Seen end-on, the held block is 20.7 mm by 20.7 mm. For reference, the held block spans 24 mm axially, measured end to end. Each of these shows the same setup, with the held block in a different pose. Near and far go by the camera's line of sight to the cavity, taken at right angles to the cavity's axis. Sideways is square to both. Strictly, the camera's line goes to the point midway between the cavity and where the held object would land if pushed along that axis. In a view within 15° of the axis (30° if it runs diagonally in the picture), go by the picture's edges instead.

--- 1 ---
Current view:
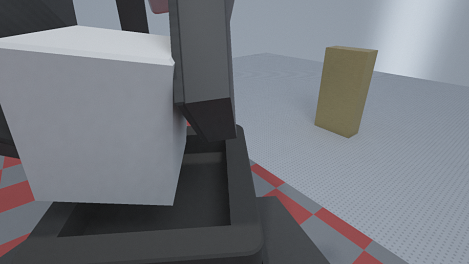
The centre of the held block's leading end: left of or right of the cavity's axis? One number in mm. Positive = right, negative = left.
-5.9
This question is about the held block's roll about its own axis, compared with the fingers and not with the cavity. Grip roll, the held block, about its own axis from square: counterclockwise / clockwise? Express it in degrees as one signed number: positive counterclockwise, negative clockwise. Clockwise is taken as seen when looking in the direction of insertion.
+1
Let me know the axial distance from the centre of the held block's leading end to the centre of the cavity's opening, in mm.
2.9 mm

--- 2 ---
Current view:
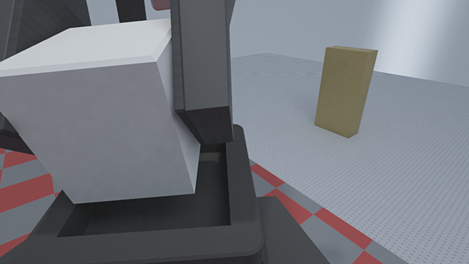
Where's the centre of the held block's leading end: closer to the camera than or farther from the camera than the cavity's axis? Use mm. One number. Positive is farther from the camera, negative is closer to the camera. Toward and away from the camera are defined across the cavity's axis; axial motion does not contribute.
+1.5
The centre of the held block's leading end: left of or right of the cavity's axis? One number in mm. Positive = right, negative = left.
-1.5
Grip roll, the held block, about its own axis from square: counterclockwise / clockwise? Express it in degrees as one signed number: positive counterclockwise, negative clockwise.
-2
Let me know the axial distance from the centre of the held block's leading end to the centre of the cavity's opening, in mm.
3.1 mm

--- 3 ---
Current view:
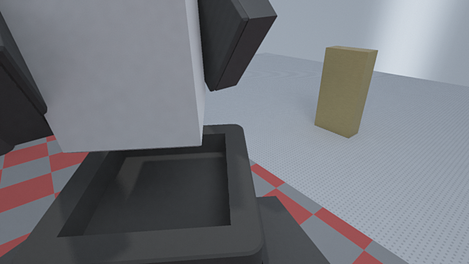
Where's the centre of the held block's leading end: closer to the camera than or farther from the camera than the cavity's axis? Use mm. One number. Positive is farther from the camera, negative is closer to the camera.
+2.2
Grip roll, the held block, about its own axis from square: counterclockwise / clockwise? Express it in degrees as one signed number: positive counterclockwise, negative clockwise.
-30
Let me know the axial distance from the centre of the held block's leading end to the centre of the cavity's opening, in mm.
11.8 mm

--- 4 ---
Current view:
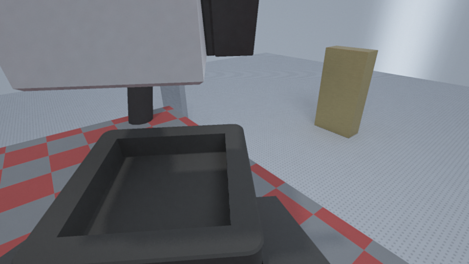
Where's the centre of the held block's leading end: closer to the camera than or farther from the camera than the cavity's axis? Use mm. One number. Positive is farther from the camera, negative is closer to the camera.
-2.3
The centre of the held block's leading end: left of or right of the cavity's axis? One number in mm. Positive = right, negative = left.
+0.3
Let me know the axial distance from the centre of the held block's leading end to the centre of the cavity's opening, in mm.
23.7 mm

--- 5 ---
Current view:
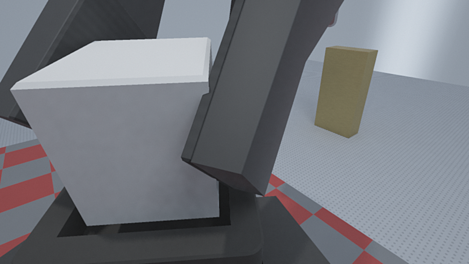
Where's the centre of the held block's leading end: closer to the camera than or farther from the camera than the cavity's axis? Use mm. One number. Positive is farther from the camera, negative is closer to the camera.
-3.4
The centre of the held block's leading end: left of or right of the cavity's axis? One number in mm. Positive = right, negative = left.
+0.6
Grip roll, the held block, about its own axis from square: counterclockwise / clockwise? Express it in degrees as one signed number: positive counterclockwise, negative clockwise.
+24
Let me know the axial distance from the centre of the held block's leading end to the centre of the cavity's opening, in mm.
1.2 mm

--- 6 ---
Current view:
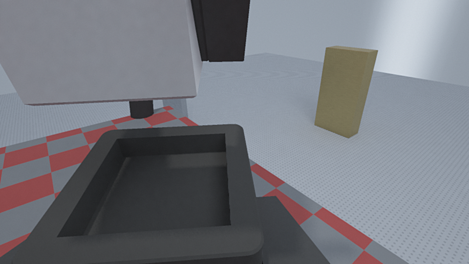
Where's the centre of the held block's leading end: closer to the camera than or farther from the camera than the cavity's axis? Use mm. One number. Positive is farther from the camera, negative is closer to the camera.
-0.7
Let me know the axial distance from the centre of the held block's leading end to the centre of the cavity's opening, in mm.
21.4 mm

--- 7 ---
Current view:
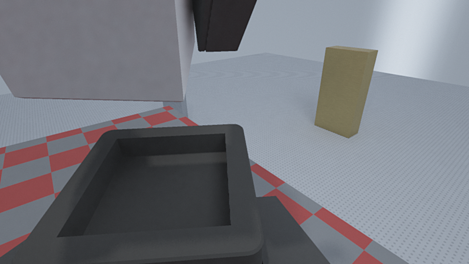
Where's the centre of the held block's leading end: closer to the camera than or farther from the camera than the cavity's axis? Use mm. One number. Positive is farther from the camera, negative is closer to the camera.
+1.4
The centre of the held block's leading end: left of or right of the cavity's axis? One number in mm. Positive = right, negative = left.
-1.4
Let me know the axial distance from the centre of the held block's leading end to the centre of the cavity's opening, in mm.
22.3 mm

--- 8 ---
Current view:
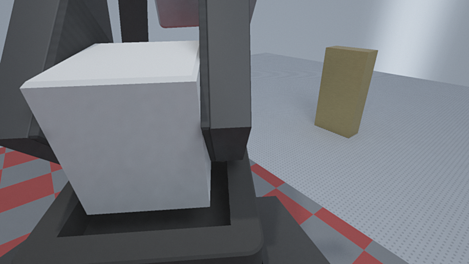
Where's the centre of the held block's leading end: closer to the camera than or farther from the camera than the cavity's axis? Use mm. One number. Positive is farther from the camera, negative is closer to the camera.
0.0
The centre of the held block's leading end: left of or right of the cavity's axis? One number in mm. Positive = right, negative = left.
0.0
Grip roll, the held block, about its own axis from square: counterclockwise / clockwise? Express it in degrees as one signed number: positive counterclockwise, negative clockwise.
0
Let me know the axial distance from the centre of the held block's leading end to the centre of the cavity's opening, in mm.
0.1 mm
